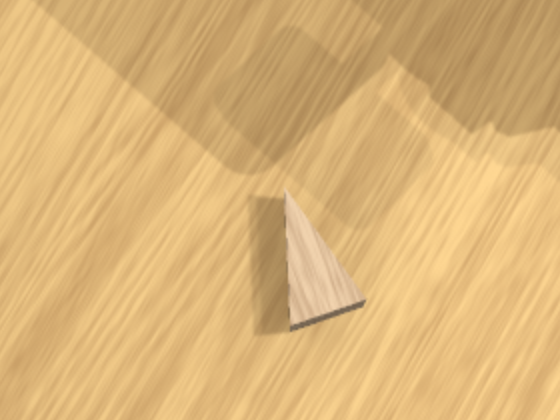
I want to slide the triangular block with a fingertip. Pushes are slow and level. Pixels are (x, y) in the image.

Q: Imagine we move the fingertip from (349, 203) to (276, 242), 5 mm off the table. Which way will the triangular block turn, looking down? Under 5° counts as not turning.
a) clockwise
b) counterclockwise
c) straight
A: b
